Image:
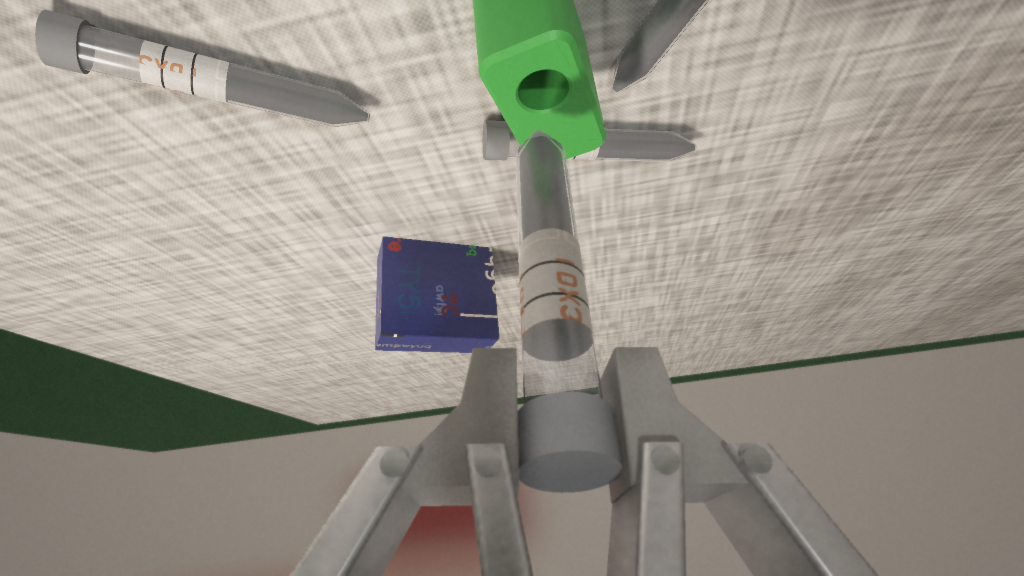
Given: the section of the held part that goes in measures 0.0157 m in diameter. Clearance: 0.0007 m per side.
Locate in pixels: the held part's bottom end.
(538, 134)
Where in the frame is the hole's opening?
(543, 92)
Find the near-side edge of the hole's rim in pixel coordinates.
(540, 71)
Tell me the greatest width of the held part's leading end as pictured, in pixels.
12 px
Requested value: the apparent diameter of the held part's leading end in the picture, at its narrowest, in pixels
10 px
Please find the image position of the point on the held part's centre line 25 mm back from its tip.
(542, 179)
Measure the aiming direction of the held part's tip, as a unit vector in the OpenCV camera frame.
[-0.01, -0.74, 0.67]
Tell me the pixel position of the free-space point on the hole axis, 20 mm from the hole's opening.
(551, 139)
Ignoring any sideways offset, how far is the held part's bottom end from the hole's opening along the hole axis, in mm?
11.6 mm
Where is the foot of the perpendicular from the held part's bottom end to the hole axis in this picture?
(548, 119)
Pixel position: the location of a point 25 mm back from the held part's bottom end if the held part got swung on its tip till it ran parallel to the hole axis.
(547, 196)
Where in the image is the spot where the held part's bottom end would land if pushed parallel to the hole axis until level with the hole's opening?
(534, 108)
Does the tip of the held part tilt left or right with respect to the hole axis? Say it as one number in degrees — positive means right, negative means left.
1
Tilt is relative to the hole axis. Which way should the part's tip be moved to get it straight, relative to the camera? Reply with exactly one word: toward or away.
toward
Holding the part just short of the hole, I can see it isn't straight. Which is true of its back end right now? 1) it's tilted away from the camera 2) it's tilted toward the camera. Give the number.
2
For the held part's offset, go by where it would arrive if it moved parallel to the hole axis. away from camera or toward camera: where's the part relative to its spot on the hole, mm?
away from camera, 6.1 mm
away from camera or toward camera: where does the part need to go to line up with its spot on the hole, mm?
toward camera, 6.1 mm
